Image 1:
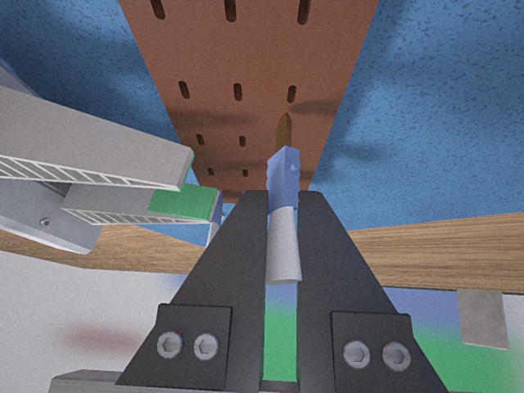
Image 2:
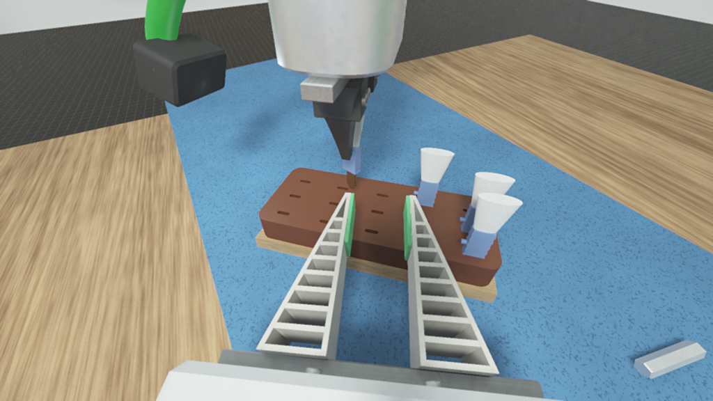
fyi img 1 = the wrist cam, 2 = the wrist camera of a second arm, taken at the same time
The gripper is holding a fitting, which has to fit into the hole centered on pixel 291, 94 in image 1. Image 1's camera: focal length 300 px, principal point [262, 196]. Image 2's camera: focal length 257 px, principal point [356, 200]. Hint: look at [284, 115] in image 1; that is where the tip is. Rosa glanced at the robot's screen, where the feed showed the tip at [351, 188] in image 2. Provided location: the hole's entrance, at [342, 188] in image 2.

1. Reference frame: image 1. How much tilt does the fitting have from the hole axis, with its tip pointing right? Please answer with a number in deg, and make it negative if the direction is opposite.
1
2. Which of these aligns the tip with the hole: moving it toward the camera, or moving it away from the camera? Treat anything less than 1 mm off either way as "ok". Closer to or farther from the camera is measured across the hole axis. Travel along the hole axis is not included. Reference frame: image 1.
Toward
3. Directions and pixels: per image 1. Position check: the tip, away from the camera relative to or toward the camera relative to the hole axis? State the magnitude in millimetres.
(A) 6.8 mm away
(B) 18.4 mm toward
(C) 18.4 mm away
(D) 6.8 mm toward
A
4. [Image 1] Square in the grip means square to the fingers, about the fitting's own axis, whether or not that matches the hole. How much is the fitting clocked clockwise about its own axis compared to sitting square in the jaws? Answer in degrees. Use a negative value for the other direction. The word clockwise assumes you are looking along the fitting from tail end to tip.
31
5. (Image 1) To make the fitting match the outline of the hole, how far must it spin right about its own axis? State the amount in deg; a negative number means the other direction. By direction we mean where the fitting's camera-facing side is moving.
-27
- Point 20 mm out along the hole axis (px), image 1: [291, 147]
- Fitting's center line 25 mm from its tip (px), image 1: [282, 181]
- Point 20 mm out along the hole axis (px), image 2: [342, 164]
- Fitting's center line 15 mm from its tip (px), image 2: [351, 170]
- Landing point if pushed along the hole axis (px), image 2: [351, 191]
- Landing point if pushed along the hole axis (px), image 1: [284, 108]
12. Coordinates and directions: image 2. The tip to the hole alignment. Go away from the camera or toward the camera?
Away
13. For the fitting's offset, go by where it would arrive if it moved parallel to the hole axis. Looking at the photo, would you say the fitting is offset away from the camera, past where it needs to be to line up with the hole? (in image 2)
No
